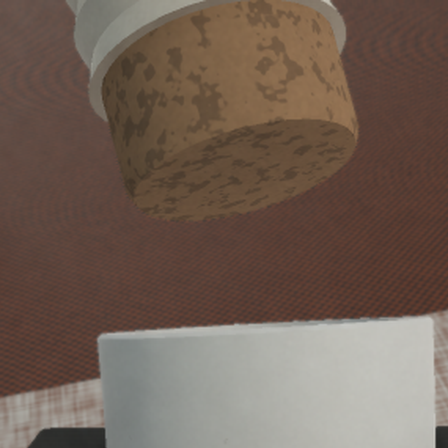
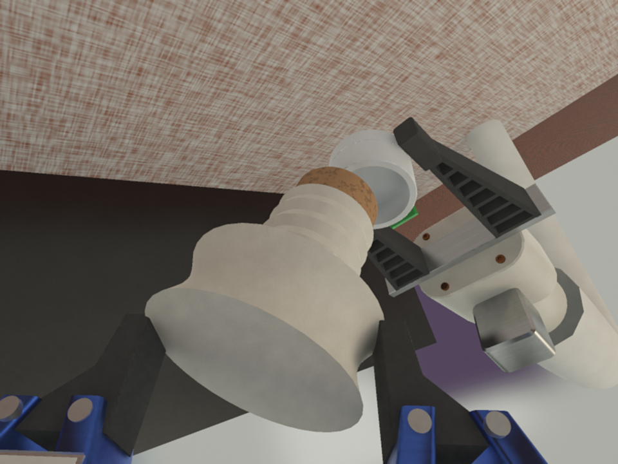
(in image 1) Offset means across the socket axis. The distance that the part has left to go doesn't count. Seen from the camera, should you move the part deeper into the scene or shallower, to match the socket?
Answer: Shallower
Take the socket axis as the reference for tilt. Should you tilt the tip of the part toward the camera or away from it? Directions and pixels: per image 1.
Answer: away
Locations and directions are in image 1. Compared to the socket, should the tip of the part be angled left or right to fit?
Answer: Left.
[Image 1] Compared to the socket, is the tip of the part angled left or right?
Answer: Right.
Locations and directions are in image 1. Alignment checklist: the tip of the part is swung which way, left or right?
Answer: right
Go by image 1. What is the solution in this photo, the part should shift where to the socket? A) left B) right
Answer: B
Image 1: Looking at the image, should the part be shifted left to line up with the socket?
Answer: No
